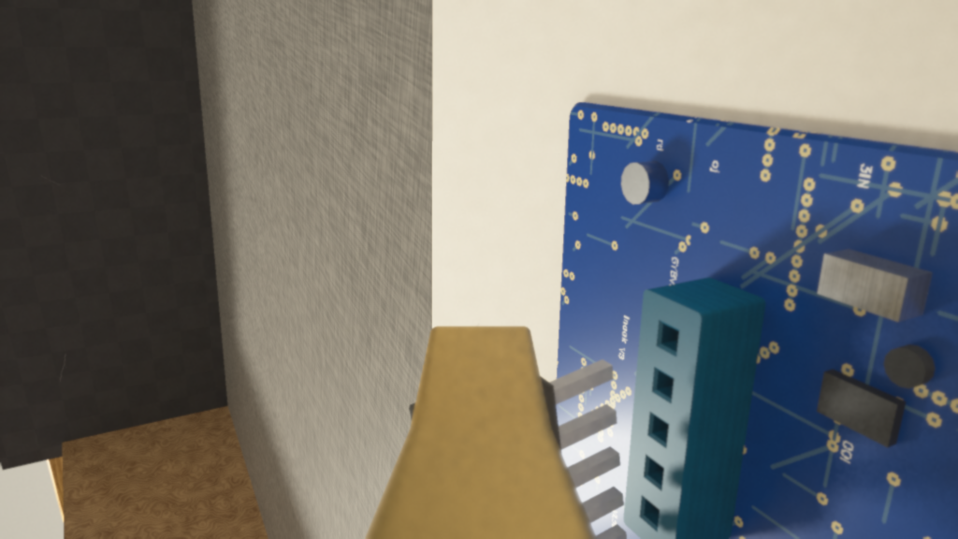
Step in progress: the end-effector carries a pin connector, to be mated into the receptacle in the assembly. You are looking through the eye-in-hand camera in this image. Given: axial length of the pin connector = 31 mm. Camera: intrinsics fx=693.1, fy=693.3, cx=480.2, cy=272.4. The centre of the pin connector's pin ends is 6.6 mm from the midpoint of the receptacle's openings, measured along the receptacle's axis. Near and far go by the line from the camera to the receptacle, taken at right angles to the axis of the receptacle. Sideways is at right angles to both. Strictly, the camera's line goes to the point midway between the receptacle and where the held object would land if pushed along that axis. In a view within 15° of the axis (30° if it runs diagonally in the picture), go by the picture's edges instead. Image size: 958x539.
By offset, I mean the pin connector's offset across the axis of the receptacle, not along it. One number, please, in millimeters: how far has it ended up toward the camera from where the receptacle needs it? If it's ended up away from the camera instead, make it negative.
-4.2 mm
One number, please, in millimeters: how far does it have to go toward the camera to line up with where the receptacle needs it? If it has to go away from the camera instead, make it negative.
+4.2 mm
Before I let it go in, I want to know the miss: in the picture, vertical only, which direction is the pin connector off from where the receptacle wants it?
Down
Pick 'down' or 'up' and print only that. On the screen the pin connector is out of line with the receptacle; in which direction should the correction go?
up
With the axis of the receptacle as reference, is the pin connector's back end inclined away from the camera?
Yes
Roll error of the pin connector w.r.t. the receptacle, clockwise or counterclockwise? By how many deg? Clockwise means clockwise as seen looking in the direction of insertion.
Counterclockwise, 1°
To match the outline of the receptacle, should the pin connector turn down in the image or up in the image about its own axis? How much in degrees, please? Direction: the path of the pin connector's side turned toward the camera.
Down, 1°
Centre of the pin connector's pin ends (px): [615, 455]
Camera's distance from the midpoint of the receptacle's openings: 11.7 cm
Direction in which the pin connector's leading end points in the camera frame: [0.87, -0.29, 0.39]
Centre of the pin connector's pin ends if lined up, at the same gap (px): [625, 440]
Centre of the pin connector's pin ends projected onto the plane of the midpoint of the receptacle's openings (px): [647, 445]
